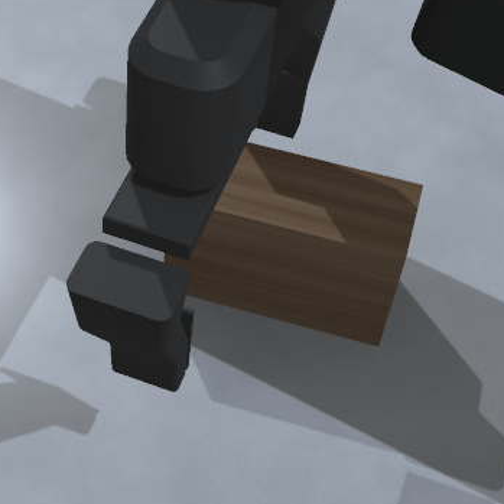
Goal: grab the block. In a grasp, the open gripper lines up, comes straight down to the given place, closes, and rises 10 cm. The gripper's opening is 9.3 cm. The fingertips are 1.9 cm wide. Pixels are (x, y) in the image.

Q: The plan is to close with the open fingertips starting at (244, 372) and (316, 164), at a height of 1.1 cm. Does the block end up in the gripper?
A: Yes.
